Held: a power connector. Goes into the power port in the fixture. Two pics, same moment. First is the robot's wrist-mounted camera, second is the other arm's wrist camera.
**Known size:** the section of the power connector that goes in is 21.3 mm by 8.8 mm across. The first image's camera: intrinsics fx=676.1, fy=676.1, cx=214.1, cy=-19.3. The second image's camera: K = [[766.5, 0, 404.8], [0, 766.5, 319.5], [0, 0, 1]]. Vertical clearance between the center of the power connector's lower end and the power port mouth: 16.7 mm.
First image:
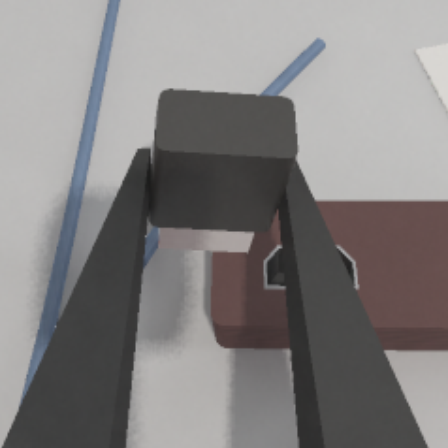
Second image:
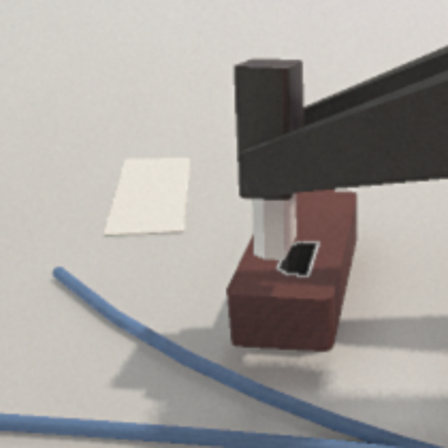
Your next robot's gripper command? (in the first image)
Swing the power connector's back end 9° to the left, pivoting on its bottom. Move the power connector 26 mm to the right and 2 mm nearer to the camera. Then push it straight in.
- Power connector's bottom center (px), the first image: (203, 232)
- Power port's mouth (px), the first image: (309, 266)
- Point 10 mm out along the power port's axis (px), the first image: (311, 251)
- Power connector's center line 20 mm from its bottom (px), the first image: (211, 194)
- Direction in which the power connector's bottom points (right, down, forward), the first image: [-0.10, 0.69, 0.72]
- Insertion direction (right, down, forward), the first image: [0.06, 0.69, 0.72]
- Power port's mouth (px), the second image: (297, 258)
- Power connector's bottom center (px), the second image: (275, 247)
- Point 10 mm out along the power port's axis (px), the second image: (296, 229)
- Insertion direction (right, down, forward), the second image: [-0.04, 0.85, 0.53]
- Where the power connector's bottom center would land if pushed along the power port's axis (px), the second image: (277, 298)
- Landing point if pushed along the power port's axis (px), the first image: (208, 259)
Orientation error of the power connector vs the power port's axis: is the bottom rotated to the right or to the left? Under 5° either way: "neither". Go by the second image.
neither
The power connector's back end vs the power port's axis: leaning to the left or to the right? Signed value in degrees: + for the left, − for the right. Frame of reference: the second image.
-1
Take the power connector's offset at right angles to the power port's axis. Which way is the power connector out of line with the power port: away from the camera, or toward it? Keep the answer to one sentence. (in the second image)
It is out of line toward the camera.
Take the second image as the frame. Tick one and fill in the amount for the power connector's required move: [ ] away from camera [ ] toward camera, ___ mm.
Away from camera, 25 mm
